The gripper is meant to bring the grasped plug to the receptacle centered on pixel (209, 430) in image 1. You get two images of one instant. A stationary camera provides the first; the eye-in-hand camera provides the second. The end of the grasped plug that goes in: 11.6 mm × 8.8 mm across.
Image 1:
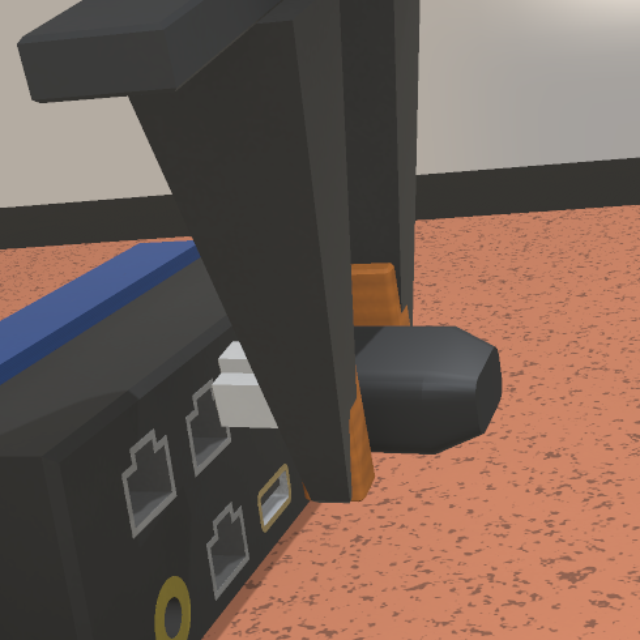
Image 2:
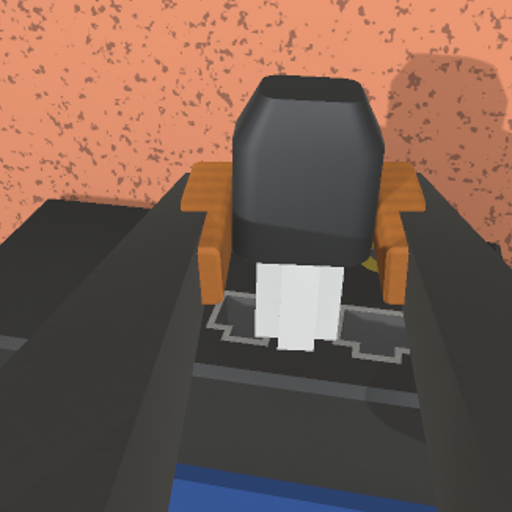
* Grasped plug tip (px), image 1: (231,385)
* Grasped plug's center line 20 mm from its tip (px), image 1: (365,387)
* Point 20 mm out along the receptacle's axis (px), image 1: (335,429)
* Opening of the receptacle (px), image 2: (254,313)
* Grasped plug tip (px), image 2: (295,322)
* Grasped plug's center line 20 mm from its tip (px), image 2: (303,208)
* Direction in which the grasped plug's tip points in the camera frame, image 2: [-0.06, 0.90, 0.44]
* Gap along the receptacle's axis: 8.9 mm
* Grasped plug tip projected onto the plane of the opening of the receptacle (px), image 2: (296,366)
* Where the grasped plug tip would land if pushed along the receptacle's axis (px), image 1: (174,385)

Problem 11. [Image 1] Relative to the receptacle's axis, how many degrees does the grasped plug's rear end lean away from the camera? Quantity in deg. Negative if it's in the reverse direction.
-2.8

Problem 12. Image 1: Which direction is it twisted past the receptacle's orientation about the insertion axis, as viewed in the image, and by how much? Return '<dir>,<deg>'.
counterclockwise,9.9

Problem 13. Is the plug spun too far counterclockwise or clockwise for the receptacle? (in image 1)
Counterclockwise

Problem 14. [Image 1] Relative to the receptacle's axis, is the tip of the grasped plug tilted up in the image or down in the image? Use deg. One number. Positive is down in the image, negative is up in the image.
-1.9

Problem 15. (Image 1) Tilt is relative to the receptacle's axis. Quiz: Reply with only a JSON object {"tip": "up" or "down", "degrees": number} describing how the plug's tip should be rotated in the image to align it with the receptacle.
{"tip": "down", "degrees": 1.9}

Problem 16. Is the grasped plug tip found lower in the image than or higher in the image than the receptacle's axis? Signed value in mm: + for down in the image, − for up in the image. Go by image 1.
-6.5

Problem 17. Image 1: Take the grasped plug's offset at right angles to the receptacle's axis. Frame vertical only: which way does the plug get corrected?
Toward the bottom

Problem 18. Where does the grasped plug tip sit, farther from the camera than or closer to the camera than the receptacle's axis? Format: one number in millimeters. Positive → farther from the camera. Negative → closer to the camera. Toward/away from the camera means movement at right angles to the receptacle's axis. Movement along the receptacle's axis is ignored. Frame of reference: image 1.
-12.1
